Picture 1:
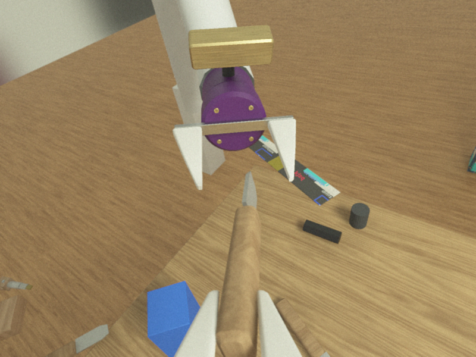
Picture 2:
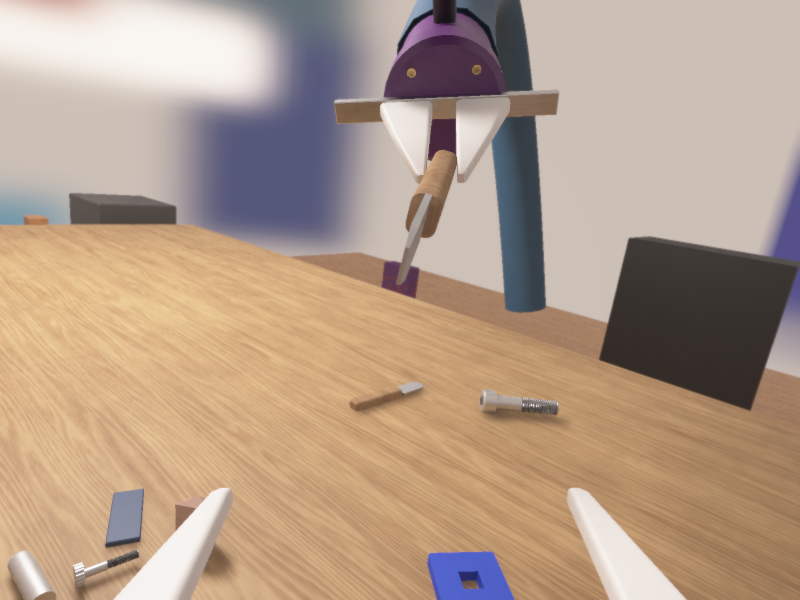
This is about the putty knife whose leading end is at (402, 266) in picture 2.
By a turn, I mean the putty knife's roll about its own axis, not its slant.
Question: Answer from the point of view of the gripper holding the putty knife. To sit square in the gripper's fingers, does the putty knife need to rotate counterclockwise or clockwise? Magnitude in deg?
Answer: Clockwise, 16°
